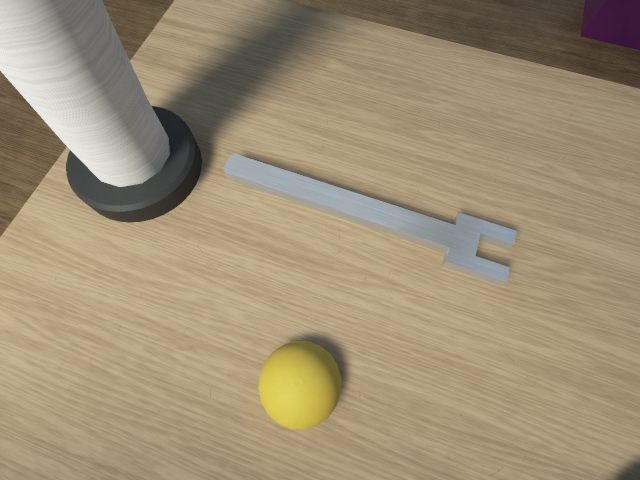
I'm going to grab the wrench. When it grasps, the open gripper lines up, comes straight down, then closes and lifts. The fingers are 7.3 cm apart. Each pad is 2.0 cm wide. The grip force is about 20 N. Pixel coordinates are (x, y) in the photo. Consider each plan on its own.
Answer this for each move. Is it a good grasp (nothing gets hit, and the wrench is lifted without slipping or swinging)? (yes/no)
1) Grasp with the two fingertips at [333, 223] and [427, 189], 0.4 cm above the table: yes
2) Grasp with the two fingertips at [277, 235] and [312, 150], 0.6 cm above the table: yes
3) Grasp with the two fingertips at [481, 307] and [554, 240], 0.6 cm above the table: no
